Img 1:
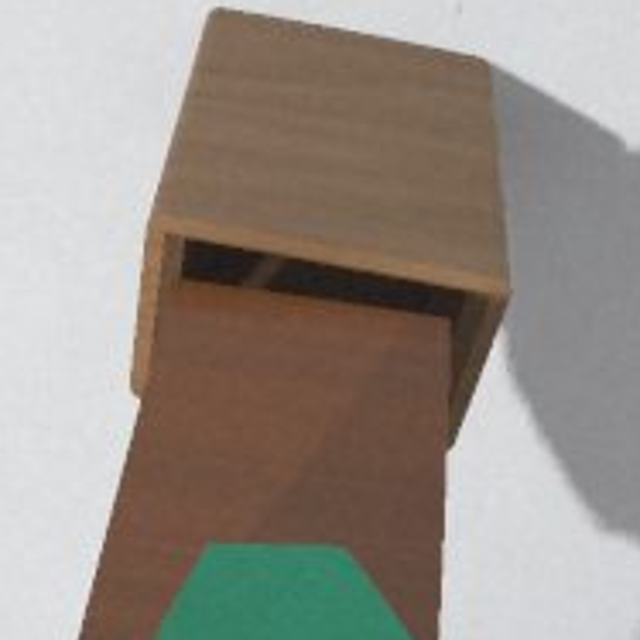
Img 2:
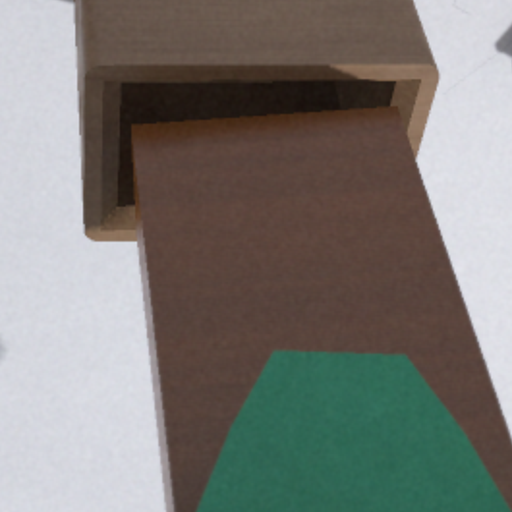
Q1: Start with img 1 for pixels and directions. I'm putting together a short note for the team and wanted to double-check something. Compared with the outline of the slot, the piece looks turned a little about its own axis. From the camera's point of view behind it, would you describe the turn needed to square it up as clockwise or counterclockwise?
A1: Clockwise
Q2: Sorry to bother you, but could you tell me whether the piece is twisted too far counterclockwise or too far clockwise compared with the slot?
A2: Counterclockwise
